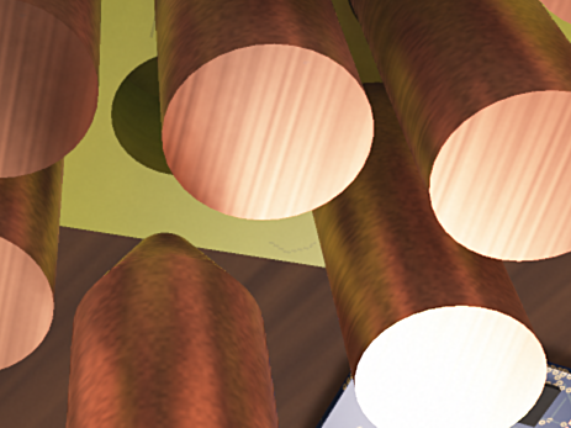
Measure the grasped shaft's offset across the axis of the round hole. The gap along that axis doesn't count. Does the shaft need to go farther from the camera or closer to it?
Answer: Farther from the camera, by 2 mm.
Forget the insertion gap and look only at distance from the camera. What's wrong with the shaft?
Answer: Too close to the camera.
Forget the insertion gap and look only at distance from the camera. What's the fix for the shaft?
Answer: Move it away from the camera.
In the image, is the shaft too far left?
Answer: Yes
